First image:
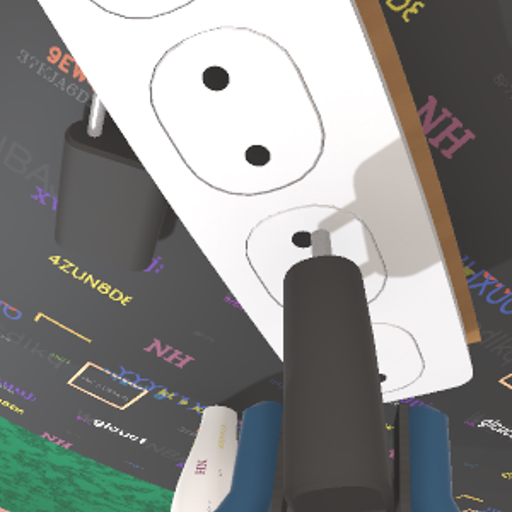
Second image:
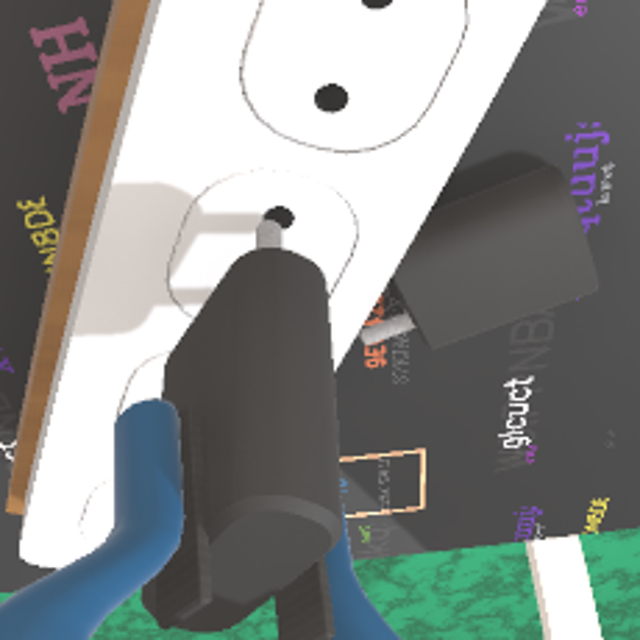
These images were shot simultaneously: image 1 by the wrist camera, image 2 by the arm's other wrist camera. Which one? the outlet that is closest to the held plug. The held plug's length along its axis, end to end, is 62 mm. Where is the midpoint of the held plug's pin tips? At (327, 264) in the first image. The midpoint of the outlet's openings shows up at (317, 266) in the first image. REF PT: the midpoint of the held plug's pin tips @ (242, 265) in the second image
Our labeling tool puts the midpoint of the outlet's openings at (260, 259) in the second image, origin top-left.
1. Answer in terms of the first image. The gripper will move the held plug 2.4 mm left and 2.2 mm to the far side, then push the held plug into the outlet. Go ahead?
Not yet. Swing the held plug's tail end 3.2° left, pivoting on its tip. Twist it 9.9° counterclockwise, as seen from its tail end. Then make that move, and slide it straight in.
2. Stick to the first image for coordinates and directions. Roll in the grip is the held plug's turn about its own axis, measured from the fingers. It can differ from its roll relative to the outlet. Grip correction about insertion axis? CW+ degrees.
+9.9°
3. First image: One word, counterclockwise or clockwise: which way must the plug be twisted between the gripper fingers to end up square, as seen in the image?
clockwise
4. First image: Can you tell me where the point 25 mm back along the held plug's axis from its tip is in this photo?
(335, 348)
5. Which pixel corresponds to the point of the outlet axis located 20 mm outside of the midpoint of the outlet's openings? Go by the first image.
(316, 332)
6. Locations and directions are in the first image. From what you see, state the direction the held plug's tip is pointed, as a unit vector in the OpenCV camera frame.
[0.01, -0.58, 0.81]
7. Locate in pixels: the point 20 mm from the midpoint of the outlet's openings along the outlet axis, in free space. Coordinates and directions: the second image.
(268, 339)
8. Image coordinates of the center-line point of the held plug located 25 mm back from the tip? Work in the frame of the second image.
(241, 369)
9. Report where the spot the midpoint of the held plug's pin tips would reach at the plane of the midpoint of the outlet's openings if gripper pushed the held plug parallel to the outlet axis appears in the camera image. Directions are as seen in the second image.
(242, 260)
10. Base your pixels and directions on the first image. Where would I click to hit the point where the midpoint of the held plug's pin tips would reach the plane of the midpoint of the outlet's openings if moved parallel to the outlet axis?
(327, 260)
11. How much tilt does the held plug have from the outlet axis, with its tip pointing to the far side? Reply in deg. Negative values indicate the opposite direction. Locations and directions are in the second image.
1.2
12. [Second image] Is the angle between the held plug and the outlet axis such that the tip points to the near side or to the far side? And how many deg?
1.2° to the far side
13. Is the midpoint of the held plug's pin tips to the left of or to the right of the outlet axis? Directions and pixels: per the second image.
Left
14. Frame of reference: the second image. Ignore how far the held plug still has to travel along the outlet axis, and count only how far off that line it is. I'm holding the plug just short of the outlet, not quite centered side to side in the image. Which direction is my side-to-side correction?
Rightward.
